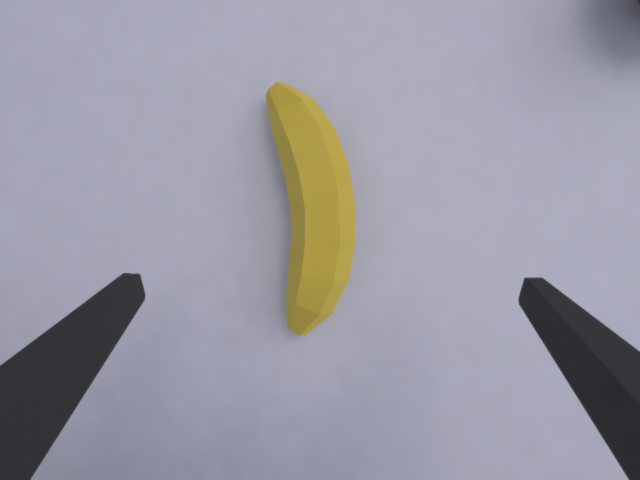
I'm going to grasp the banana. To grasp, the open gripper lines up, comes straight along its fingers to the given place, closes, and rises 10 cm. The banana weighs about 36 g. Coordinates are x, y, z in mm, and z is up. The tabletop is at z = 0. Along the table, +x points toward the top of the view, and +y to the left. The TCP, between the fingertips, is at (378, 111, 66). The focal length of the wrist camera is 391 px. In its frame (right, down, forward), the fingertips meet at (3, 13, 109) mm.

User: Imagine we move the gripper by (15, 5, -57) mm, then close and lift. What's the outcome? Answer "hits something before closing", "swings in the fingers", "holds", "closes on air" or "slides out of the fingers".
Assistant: holds
